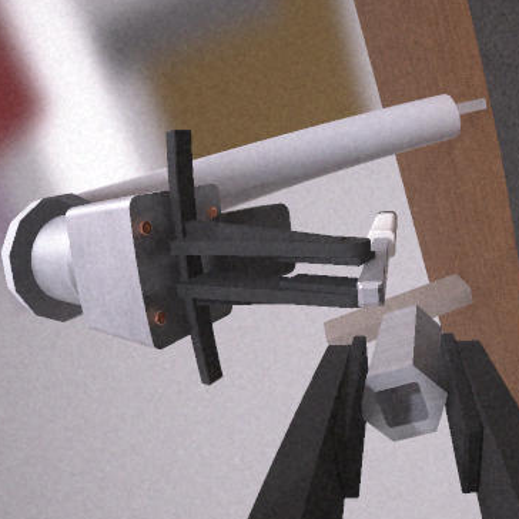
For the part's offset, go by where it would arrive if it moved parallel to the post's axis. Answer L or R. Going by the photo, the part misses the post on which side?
R

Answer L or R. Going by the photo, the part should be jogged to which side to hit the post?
L

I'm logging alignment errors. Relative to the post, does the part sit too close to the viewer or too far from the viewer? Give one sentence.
It sits too far from the viewer.

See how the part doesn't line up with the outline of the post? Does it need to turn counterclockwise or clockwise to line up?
clockwise

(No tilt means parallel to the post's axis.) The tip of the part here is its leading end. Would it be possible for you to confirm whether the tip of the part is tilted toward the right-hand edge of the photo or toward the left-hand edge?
It is tilted toward the right-hand edge.
